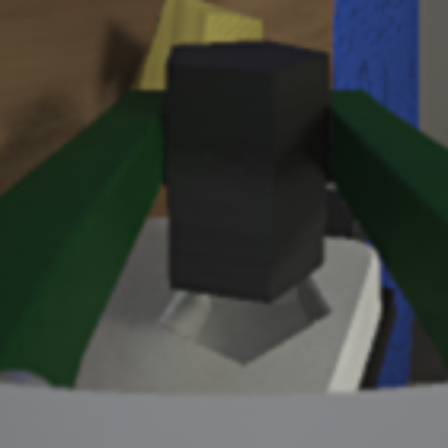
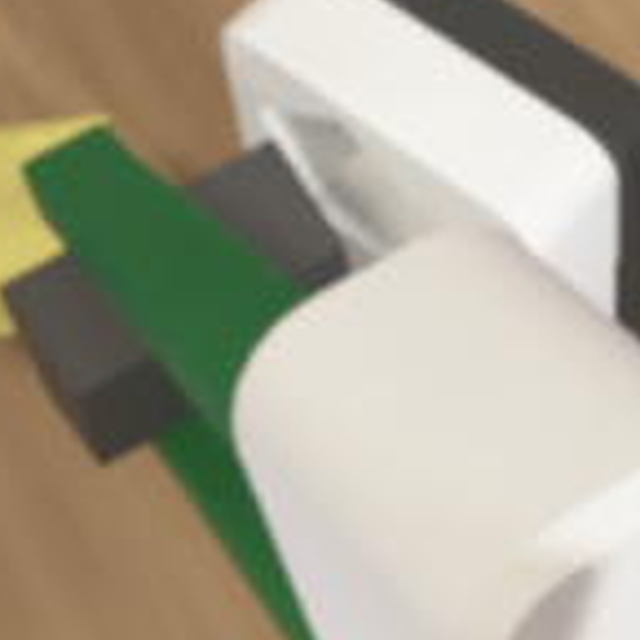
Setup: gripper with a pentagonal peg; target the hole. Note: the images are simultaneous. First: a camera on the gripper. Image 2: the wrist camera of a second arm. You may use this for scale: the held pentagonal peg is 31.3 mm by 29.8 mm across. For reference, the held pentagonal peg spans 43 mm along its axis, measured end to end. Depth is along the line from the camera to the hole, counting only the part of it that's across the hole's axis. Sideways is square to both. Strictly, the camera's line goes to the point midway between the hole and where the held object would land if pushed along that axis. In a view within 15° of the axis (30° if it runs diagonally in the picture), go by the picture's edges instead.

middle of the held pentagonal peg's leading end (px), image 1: (240, 266)
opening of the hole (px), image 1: (245, 300)
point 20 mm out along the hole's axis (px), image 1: (232, 226)
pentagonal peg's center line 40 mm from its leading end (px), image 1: (241, 72)
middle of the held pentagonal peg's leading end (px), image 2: (304, 223)
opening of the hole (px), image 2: (348, 188)
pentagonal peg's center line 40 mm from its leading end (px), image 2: (66, 356)
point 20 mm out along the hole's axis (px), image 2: (257, 281)
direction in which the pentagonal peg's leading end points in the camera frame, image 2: [0.83, -0.46, 0.32]
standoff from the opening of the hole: 8 mm
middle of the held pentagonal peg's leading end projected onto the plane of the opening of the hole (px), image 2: (342, 185)
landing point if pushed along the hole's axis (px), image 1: (245, 296)
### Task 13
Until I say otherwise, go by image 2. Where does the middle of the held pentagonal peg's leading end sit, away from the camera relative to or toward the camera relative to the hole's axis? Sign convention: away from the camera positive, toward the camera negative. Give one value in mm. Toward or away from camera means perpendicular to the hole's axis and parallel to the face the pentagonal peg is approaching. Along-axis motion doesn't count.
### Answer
+1
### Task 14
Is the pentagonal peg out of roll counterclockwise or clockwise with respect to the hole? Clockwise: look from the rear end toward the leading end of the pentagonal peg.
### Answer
counterclockwise
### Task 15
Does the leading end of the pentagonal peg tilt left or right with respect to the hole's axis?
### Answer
right
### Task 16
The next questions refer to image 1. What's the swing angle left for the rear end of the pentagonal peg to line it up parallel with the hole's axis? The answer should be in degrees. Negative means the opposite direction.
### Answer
+9
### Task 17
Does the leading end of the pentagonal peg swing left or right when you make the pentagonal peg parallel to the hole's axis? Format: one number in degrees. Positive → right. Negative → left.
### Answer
+9
